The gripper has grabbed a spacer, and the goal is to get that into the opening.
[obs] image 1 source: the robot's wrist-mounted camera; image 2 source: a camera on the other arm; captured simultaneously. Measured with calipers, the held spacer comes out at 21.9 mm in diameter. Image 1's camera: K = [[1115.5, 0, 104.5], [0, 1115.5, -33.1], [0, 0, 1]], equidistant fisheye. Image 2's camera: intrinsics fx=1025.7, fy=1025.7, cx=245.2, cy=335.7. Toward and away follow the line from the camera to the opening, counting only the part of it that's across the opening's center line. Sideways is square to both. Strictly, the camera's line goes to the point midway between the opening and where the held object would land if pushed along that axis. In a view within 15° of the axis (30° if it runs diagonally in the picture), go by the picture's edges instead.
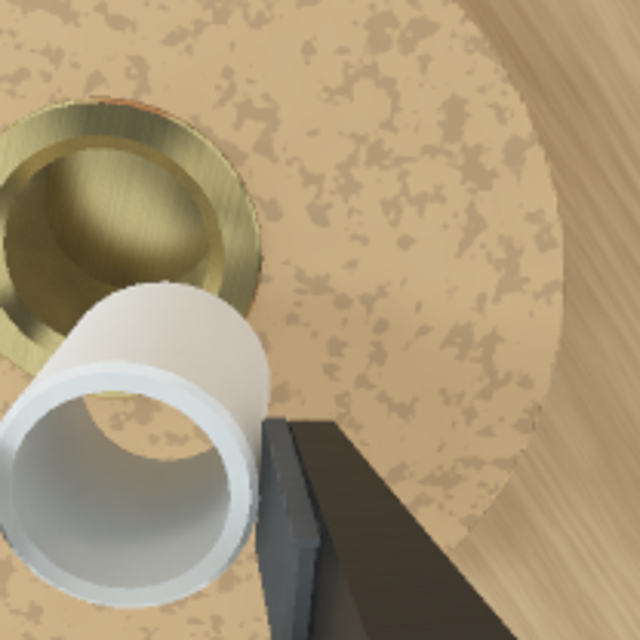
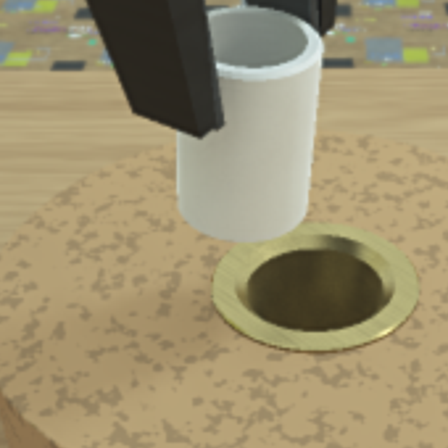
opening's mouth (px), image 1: x=101, y=255
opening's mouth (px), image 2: x=314, y=280
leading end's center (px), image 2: x=242, y=201
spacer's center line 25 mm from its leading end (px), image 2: x=248, y=67
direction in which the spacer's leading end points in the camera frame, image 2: [-0.04, 0.72, 0.69]
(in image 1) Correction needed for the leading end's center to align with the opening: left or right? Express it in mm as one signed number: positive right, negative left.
-12
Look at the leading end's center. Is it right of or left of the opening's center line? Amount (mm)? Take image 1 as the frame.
right, 12 mm
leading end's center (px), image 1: x=164, y=383
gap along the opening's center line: 19 mm
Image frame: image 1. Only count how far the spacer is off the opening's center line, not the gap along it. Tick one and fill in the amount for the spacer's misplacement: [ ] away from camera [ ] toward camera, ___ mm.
Away from camera, 4 mm
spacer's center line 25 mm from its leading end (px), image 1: x=127, y=471
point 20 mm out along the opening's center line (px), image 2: x=315, y=186
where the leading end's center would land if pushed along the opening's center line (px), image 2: x=246, y=292
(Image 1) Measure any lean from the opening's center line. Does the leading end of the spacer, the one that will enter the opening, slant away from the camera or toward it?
away
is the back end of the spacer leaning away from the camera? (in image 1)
no
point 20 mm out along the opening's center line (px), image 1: x=67, y=309
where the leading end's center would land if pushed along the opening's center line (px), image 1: x=183, y=321
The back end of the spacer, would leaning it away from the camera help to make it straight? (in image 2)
Yes
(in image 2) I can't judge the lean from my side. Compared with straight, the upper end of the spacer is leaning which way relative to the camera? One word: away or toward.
toward
